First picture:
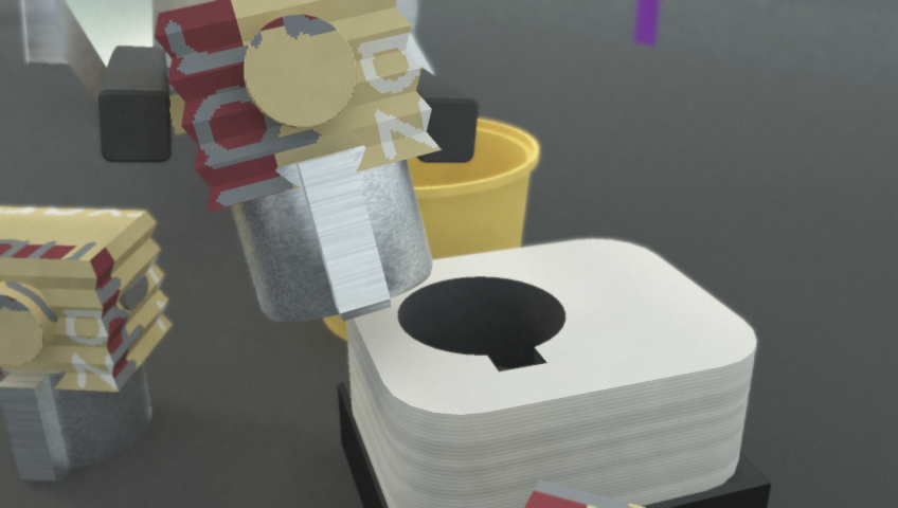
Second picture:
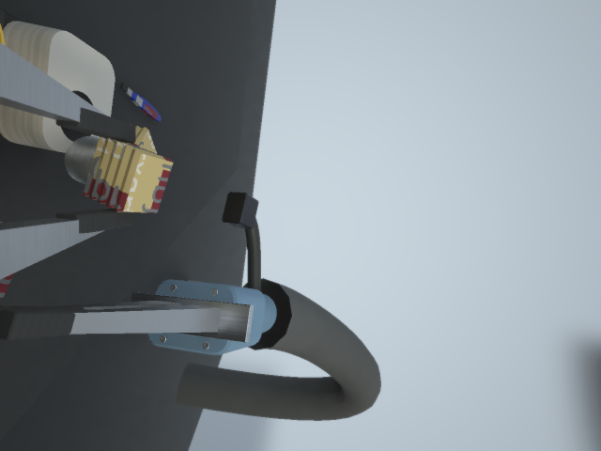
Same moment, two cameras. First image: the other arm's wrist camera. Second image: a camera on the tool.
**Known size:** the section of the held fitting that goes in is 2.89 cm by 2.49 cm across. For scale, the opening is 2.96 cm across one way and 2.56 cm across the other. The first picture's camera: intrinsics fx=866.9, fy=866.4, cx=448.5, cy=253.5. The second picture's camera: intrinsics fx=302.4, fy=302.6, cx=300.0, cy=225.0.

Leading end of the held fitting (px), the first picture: [350, 292]
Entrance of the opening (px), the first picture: [481, 312]
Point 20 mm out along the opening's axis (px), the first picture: [482, 188]
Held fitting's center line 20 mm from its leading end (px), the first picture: [312, 155]
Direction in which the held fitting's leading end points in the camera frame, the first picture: [0.24, 0.95, 0.19]
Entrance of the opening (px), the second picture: [78, 117]
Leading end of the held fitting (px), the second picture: [87, 159]
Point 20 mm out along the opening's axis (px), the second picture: [117, 125]
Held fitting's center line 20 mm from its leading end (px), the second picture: [117, 171]
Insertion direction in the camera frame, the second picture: [-0.98, -0.19, -0.02]
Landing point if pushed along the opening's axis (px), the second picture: [74, 156]
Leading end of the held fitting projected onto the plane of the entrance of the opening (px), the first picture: [352, 334]
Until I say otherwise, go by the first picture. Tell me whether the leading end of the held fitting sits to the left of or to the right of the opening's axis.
Left
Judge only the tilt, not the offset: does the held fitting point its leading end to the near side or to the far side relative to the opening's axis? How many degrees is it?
13 degrees to the near side
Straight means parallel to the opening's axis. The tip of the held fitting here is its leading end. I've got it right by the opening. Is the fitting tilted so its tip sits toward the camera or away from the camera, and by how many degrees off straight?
Tip toward the camera, 13°
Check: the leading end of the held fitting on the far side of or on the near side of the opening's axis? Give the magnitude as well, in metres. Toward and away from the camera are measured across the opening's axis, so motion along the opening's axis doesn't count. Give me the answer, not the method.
0.0056 m to the near side
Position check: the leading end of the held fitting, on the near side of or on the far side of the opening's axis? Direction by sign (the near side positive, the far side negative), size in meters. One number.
0.0056
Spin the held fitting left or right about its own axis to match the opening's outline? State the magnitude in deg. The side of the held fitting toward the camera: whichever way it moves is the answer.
2 degrees right
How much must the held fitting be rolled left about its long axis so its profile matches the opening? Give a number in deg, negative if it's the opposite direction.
-2
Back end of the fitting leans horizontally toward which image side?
Left
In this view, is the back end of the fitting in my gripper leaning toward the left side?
Yes
